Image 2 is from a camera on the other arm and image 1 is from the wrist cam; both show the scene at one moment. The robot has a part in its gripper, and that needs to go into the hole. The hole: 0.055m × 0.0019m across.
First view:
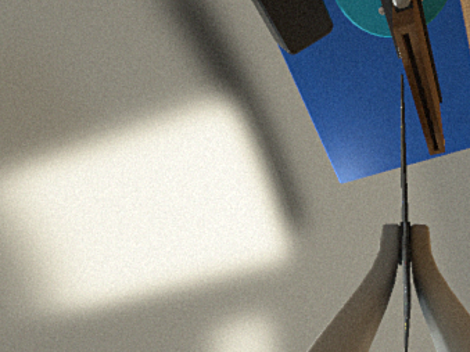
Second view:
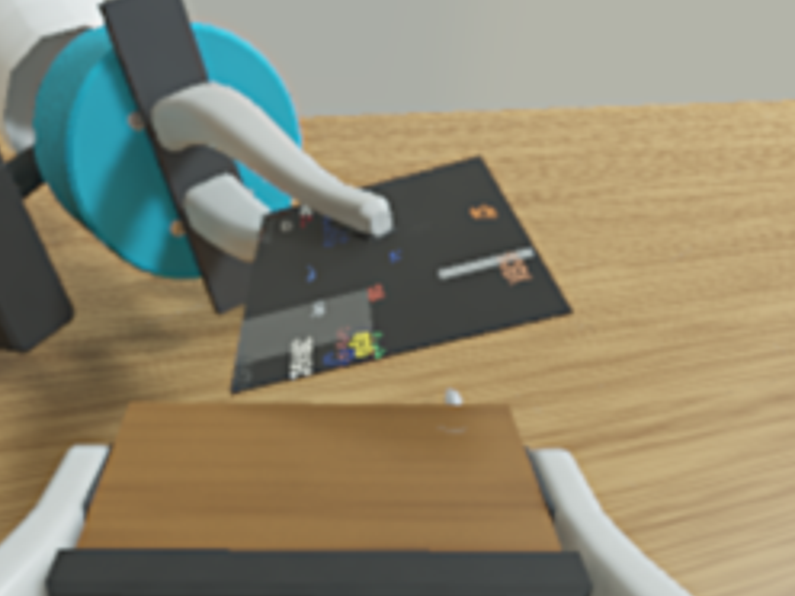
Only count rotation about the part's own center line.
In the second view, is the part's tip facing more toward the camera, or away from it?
Toward
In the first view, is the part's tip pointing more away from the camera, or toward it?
Away
